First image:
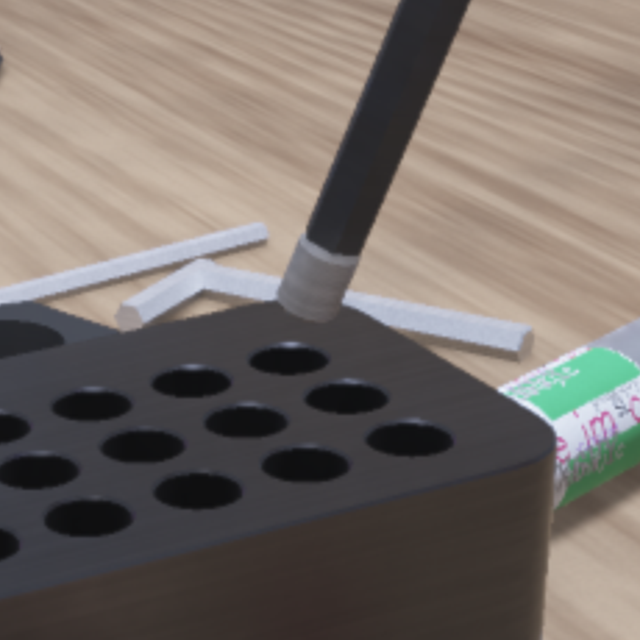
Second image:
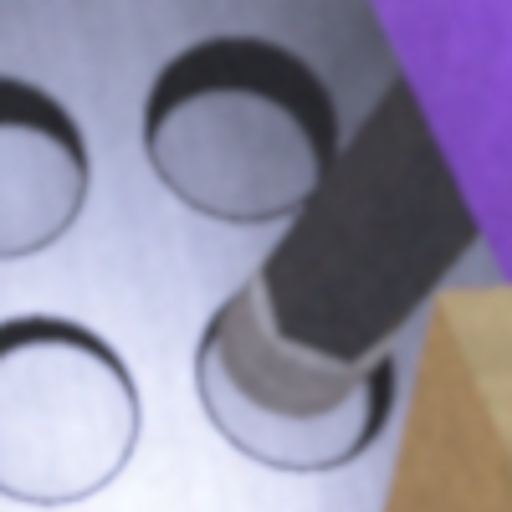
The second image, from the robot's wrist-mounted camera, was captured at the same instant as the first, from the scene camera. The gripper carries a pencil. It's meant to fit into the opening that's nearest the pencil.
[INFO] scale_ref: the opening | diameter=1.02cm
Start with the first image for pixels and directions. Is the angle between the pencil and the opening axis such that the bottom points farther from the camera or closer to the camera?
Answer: farther

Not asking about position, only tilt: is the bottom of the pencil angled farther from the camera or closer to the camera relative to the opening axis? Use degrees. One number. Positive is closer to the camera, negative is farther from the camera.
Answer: -7

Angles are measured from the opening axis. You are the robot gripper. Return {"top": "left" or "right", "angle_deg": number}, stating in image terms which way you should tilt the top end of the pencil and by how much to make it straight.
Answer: {"top": "left", "angle_deg": 19}

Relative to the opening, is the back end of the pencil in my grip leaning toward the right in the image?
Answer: Yes

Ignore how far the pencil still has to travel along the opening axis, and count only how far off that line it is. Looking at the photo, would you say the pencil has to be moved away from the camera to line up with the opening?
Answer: No

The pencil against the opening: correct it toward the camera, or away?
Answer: toward the camera

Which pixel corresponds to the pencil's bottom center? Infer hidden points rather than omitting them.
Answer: (303, 310)

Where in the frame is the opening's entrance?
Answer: (305, 463)

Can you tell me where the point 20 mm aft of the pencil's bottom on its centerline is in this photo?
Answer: (368, 158)

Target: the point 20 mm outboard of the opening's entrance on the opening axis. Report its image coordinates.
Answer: (308, 305)

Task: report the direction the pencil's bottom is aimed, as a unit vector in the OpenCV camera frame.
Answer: [-0.22, 0.76, 0.61]

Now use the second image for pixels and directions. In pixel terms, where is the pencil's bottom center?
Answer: (282, 356)

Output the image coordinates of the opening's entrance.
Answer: (295, 374)

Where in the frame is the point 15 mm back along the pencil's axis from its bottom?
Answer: (360, 258)

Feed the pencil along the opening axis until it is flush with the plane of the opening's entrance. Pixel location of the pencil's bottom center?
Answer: (271, 376)

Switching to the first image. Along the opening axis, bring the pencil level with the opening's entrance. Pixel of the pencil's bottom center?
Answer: (300, 458)

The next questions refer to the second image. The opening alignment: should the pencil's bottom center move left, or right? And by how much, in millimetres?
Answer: 1.3 mm right
